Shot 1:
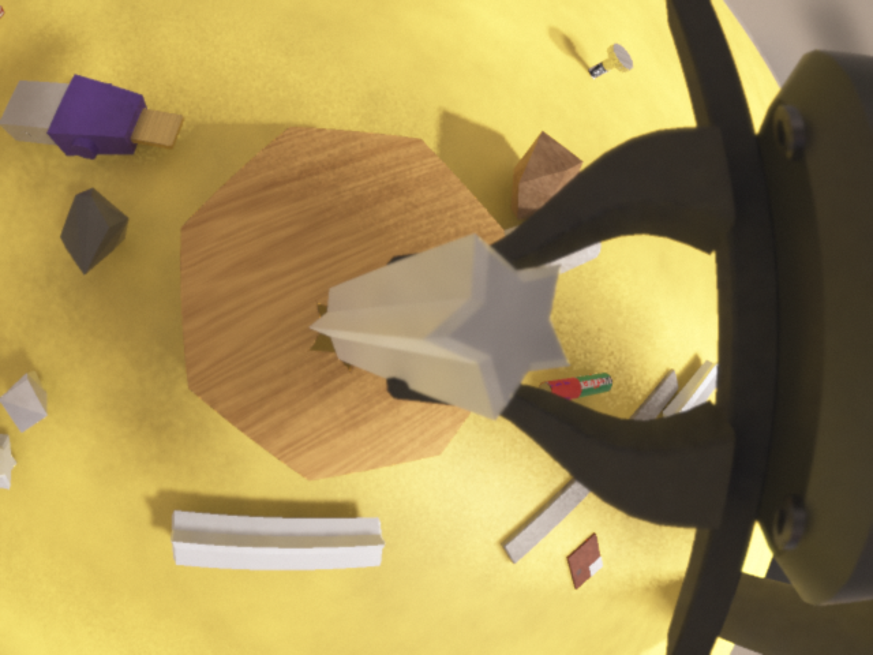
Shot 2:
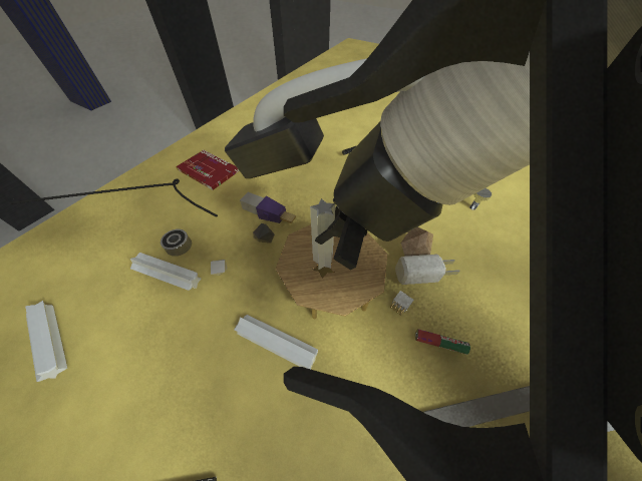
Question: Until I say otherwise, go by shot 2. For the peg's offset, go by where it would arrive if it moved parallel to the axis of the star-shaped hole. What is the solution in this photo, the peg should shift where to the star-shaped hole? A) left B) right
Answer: B

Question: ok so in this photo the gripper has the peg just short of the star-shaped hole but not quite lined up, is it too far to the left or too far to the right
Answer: too far to the left

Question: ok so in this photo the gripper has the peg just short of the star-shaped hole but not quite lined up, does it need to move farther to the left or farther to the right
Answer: farther to the right

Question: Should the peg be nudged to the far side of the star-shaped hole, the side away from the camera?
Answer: No

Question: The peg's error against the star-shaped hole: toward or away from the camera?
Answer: Away

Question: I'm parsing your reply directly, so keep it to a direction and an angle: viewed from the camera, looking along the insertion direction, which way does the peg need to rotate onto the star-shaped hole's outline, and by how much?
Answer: counterclockwise 19°

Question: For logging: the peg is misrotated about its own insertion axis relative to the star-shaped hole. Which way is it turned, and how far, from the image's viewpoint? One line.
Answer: clockwise 19 degrees
